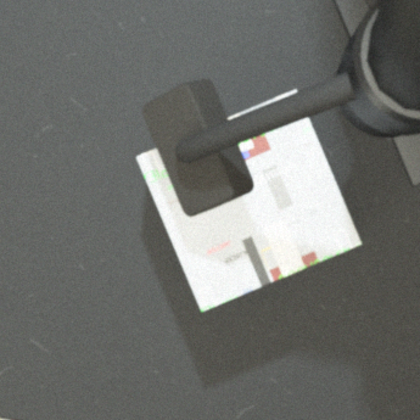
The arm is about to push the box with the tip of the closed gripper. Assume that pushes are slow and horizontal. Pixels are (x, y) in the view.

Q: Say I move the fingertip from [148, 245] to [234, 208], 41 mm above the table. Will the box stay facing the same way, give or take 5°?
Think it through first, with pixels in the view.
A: In the view, it goes mostly right.
The center of mass is at [249, 200].
The push's line passes through the center of mass.
Pushing right, through the center of mass, slides it with almost no turn.
Answer: Yes
